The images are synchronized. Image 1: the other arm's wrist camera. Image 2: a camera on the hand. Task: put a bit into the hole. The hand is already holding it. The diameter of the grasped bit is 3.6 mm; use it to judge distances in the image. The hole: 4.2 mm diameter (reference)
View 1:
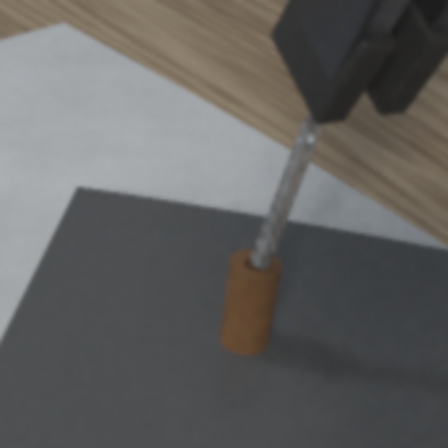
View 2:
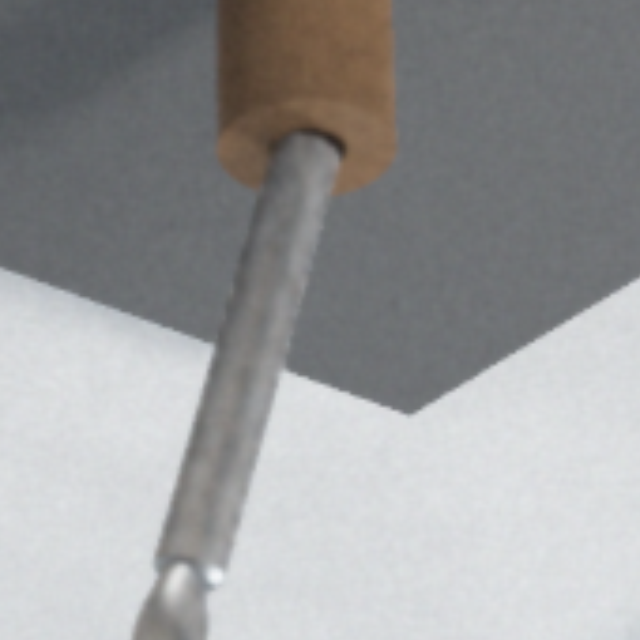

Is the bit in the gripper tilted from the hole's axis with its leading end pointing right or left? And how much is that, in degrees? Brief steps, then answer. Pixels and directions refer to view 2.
Leading end at (307, 148)
20 mm back along its center line: (212, 486)
If it were straight, that would be at (314, 496)
The difference has a component of 102.0 px left
At about 20.72 px/mm, that's 102.0 / 20.72 = 4.9 mm
Its back end leans asin(4.9 / 20) = 14° that way, so its leading end points right
So: right, 14°
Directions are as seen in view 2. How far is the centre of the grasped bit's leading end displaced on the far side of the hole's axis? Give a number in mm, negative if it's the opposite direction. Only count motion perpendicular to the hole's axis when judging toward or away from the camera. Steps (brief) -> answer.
View 2: leading end at (307, 148), hole at (306, 150)
View 1: leading end at (258, 264), hole at (255, 264)
Let g be the gap along the axis, d the offset away from view 2's camera, and s the offset to the right in view 2
s ≈ 0.0 mm
In view 2 it looks -0.1 mm out along the axis: 0.84 g + 0.55 d = -0.1
In view 1 it looks 0.5 mm across the axis (right is positive): -0.59 d - 0.81 s = 0.5
Solving: g = 0.4 mm, d = -0.8 mm
So: -0.8
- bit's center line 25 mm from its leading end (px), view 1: (306, 139)
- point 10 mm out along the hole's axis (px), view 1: (262, 216)
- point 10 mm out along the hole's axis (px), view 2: (310, 317)
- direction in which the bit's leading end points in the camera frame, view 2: [0.25, -0.84, 0.48]
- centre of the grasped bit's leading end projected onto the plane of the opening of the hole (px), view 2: (307, 140)
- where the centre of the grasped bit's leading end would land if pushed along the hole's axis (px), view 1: (258, 267)
